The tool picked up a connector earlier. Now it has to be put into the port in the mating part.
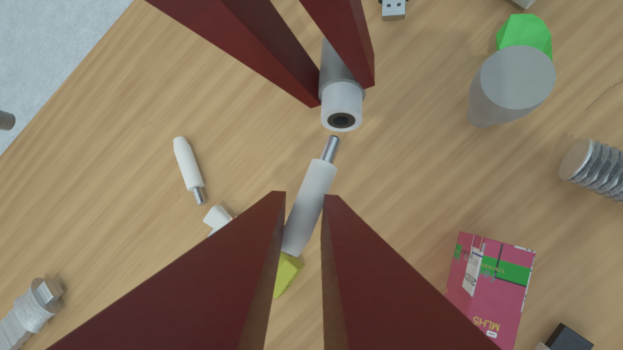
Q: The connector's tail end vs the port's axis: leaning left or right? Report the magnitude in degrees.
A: Left, 19°
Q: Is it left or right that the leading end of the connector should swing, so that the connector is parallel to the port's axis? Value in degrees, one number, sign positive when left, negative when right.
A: 19
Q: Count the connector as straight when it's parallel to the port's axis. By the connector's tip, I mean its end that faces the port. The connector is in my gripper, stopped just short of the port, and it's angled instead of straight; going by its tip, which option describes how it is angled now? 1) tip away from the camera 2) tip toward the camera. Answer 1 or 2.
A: 2
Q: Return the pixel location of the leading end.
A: (335, 137)
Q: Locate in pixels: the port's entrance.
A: (341, 120)
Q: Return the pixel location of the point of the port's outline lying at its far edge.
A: (341, 125)
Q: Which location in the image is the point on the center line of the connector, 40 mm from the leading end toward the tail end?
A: (293, 242)
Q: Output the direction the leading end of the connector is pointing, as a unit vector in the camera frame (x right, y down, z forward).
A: [0.37, -0.90, 0.23]
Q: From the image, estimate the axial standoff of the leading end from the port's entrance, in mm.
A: 8.6 mm
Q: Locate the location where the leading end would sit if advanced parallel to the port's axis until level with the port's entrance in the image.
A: (336, 117)
